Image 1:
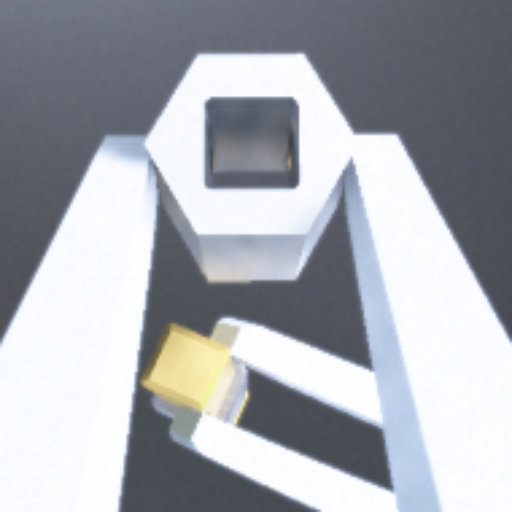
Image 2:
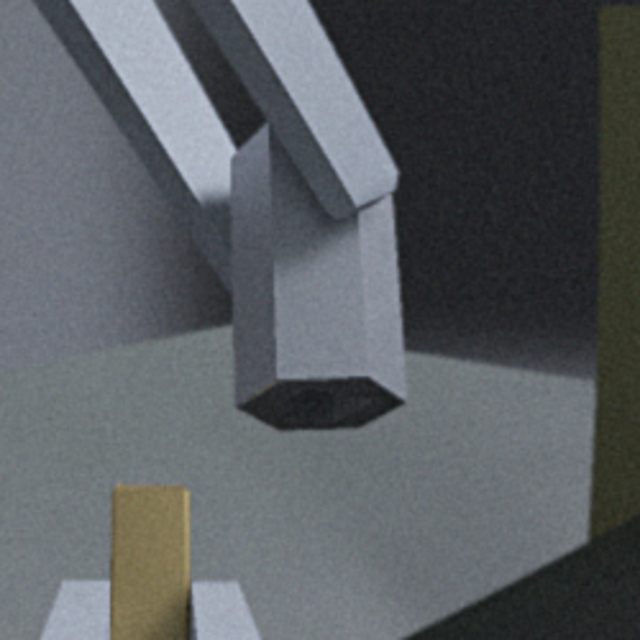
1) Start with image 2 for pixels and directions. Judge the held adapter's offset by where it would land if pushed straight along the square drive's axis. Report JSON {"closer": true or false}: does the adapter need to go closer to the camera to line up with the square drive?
{"closer": true}
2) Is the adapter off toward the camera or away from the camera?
away from the camera
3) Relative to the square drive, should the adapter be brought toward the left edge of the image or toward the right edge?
It should be brought toward the left edge.
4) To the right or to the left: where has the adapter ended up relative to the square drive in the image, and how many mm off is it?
To the right, 21.6 mm
